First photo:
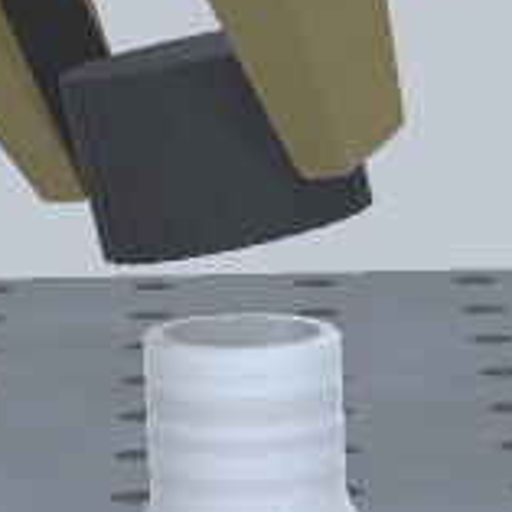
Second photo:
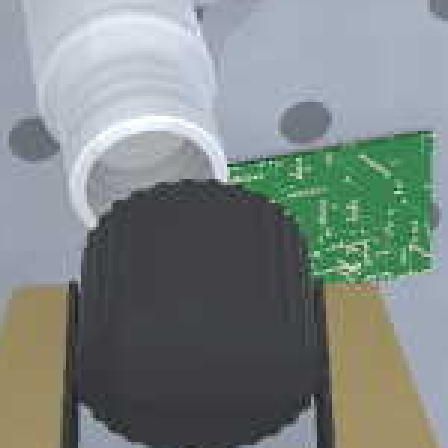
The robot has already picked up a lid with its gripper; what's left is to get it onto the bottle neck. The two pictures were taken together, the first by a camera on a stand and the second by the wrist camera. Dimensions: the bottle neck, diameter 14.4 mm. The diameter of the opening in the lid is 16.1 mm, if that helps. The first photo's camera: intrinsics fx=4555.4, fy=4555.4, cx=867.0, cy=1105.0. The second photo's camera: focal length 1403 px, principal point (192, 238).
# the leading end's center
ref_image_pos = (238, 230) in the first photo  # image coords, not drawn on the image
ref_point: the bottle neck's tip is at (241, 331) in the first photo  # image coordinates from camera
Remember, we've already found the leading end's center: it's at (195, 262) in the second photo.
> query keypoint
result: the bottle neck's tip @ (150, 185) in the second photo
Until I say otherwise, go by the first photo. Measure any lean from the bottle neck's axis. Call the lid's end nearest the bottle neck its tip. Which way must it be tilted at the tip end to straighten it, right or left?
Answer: left

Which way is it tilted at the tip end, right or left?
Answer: right

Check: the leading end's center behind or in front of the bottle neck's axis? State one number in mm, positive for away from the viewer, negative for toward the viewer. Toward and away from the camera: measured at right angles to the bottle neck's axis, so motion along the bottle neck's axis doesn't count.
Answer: -4

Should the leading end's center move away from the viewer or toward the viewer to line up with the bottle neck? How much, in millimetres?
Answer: away, 4 mm

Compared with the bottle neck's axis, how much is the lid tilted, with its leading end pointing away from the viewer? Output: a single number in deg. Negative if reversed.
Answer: -2
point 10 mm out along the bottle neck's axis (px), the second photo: (167, 255)
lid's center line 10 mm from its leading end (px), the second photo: (196, 350)
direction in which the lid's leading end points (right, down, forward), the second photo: [-0.01, -0.71, 0.71]
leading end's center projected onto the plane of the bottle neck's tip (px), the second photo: (180, 207)
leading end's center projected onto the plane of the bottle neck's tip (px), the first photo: (243, 341)

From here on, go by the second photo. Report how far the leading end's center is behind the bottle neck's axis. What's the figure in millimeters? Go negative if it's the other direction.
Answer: 3
